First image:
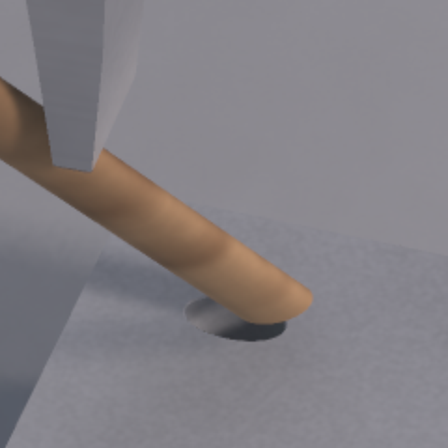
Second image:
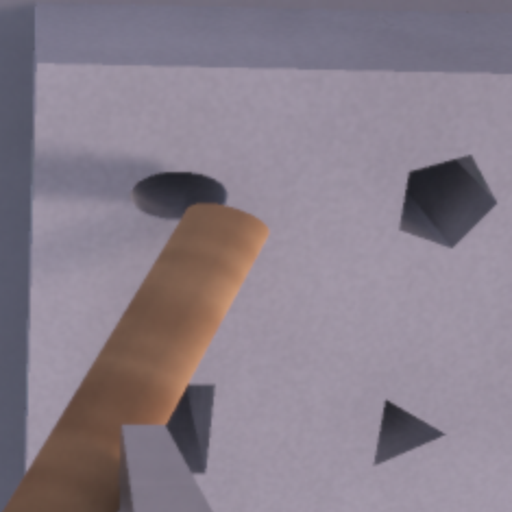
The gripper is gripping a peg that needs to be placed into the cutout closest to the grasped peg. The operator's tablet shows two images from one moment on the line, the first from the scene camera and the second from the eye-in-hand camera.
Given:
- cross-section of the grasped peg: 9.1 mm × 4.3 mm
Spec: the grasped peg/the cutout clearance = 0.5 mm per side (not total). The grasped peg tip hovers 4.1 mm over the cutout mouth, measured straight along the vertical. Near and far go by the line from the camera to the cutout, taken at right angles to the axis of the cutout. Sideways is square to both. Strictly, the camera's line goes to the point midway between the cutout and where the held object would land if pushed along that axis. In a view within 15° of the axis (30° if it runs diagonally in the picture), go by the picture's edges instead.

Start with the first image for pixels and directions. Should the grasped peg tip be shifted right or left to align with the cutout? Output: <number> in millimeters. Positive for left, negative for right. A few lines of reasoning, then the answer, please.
Leading end at (277, 305), cutout at (234, 317)
Gap along the axis ≈ 4.1 mm
Pushed straight in, it lands at (280, 334)
Its miss has a component of 43.8 px right
Scale that way ≈ 10.38 px/mm
Offset = 43.8 / 10.38 = 4.2 mm
=> 4.2
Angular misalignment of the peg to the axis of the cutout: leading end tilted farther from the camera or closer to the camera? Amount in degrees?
farther, 12 deg
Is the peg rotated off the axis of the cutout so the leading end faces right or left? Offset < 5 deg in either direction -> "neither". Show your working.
Leading end at (277, 305)
30 mm back along its center line: (84, 175)
If it were straight, that would be at (259, 79)
The difference has a component of 183.2 px left
At about 11.26 px/mm, that's 183.2 / 11.26 = 16.3 mm
Its tail end leans asin(16.3 / 30) = 33° that way, so its leading end points right
=> right
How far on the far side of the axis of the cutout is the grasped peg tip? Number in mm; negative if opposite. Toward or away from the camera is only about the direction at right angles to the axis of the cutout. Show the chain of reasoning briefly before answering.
The first image: leading end at (277, 305), cutout at (234, 317)
The second image: leading end at (229, 218), cutout at (178, 196)
Let g be the gap along the axis, d the offset away from the first image's camera, and s the offset to the right in the first image
s ≈ 4.2 mm
In the first image it looks 0.8 mm out along the axis: 0.68 g + 0.74 d - 0.01 s = 0.8
In the second image it looks 3.8 mm out along the axis: 0.35 g - 0.94 d - 0.02 s = 3.8
Solving: g = 4.1 mm, d = -2.6 mm
=> -2.6
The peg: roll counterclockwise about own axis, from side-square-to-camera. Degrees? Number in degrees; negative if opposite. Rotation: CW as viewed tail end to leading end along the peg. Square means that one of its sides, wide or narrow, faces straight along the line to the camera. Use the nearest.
31
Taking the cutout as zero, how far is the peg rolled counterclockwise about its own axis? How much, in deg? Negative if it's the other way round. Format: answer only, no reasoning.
2
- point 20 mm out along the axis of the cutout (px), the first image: (221, 173)
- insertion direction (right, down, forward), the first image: [-0.05, 0.63, 0.77]
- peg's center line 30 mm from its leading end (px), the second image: (109, 425)
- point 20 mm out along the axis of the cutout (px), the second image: (201, 269)
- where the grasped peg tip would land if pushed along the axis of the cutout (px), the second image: (224, 205)
